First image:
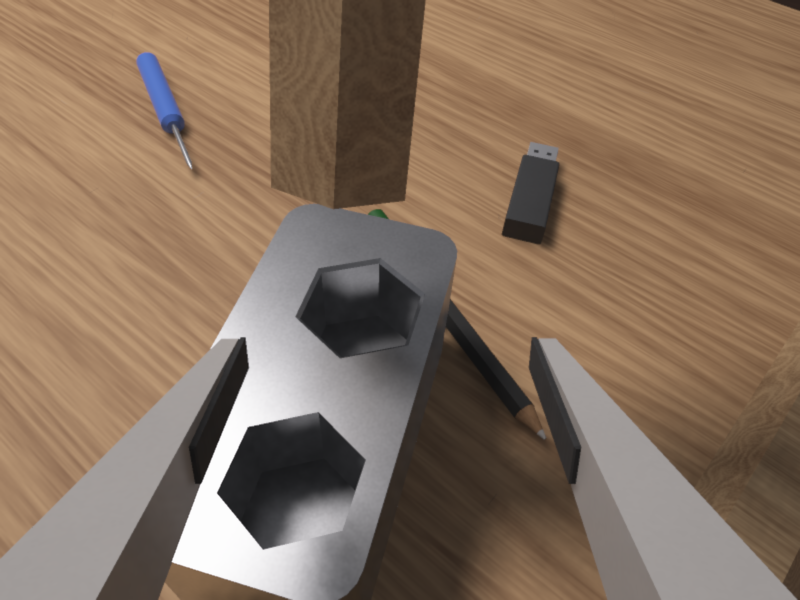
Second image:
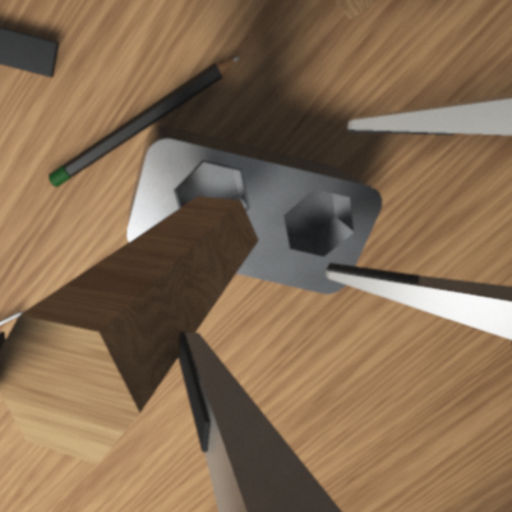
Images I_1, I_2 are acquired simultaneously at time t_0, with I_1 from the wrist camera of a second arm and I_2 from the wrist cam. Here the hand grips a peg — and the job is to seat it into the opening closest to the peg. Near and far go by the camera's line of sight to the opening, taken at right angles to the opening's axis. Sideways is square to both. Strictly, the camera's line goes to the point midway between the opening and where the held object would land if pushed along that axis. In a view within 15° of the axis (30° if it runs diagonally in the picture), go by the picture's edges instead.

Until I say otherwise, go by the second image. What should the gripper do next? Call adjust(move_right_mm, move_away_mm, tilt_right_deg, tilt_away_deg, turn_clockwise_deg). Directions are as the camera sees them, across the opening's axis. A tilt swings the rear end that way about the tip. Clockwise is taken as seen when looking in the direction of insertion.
adjust(4.3, -2.2, 17, 12, 12)
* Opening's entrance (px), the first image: (361, 305)
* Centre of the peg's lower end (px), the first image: (342, 180)
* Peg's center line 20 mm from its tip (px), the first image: (347, 81)
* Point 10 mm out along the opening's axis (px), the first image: (361, 279)
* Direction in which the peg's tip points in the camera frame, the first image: [-0.09, 0.86, 0.51]
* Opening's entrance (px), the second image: (212, 198)
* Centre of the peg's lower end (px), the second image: (215, 234)
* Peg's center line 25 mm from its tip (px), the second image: (196, 253)
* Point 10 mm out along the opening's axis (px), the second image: (214, 204)
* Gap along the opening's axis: 37.9 mm
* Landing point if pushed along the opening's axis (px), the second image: (204, 207)
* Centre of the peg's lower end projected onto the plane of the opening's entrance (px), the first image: (347, 295)
